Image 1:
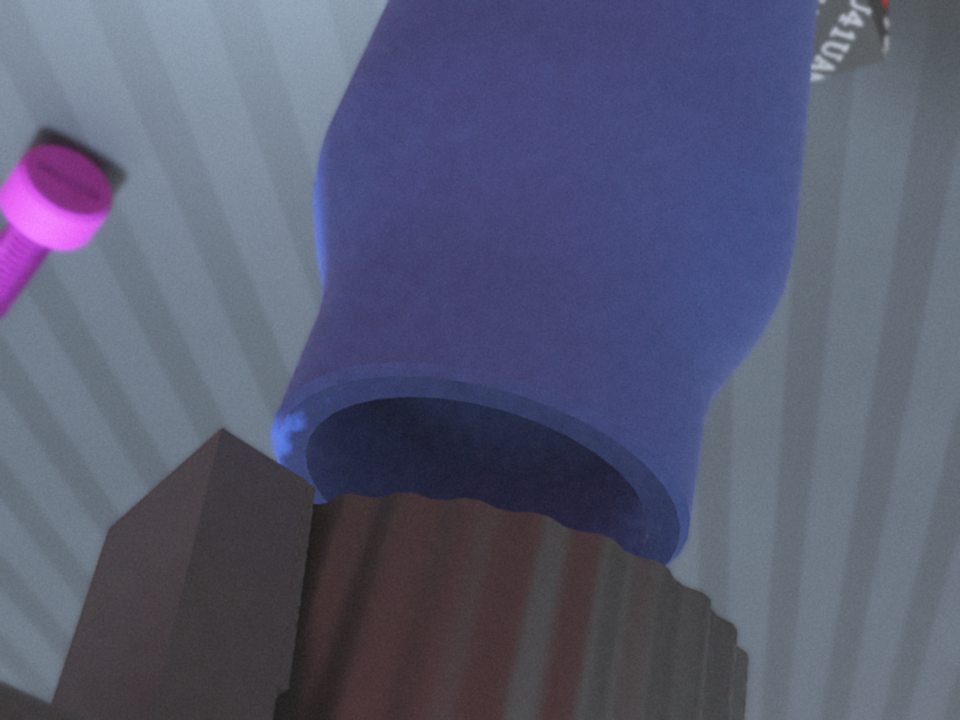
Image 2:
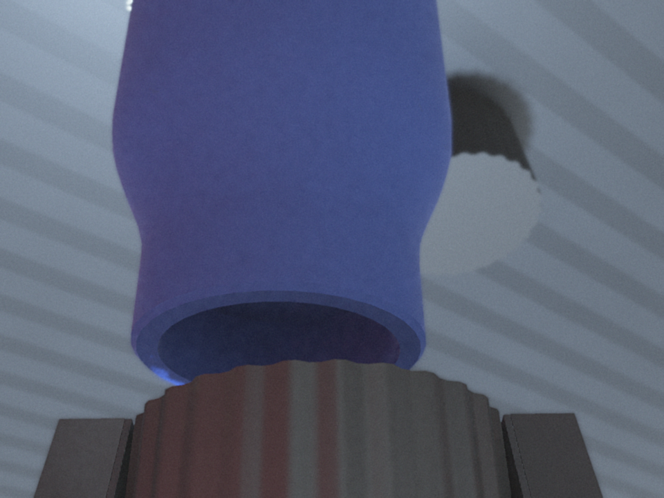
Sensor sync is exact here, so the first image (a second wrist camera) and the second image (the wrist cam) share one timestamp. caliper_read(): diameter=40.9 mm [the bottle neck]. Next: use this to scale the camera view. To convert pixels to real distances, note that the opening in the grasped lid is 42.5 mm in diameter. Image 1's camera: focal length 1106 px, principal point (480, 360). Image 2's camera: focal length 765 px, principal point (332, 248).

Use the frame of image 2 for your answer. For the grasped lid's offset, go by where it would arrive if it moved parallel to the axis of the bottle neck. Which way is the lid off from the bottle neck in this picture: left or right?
right
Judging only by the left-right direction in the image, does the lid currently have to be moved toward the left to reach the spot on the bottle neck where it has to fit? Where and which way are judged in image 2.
Yes
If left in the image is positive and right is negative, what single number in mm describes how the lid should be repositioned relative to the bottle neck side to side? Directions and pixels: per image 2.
+5.3 mm
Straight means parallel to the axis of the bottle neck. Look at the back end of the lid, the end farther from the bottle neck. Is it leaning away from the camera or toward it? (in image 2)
Toward it
